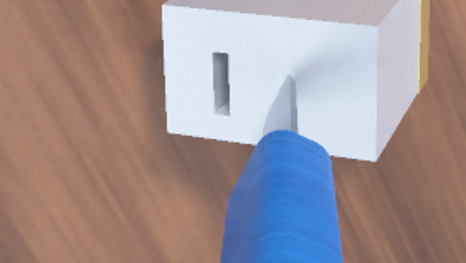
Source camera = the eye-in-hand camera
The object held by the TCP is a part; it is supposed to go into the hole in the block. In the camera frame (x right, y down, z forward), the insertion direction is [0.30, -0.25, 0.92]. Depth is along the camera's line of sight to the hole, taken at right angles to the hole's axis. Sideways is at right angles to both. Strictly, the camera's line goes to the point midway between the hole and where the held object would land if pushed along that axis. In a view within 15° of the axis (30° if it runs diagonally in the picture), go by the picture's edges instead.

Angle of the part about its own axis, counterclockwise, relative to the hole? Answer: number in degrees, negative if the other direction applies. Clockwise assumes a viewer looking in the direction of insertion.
-27

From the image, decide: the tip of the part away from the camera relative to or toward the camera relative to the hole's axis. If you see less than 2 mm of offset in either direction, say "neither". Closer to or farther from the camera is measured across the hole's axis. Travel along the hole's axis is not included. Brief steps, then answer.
Leading end at (279, 93), hole at (221, 84)
Gap along the axis ≈ 3.1 mm
Pushed straight in, it lands at (284, 88)
Its miss has a component of 42.1 px toward the camera
Scale that way ≈ 3.86 px/mm
Offset = 42.1 / 3.86 = 10.9 mm
Answer: toward

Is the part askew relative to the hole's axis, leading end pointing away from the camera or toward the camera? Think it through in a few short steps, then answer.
Leading end at (279, 93)
50 mm back along its center line: (279, 192)
If it were straight, that would be at (180, 199)
The difference has a component of 65.2 px toward the camera
At about 4.79 px/mm, that's 65.2 / 4.79 = 13.6 mm
Its back end leans asin(13.6 / 50) = 16° that way, so its leading end points away from the camera
Answer: away
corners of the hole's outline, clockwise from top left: (212, 51), (228, 53), (230, 116), (214, 114)
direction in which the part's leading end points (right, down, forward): [-0.05, -0.21, 0.98]
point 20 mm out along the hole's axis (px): (183, 119)
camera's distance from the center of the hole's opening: 23.7 cm
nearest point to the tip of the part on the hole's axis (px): (215, 89)
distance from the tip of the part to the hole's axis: 15.2 mm
